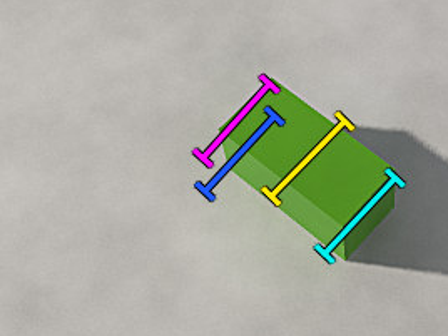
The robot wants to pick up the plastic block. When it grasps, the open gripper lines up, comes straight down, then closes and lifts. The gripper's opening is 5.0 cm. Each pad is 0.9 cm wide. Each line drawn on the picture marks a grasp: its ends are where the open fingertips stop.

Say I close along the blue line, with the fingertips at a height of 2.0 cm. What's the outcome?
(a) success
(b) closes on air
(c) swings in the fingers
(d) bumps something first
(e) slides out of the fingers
d
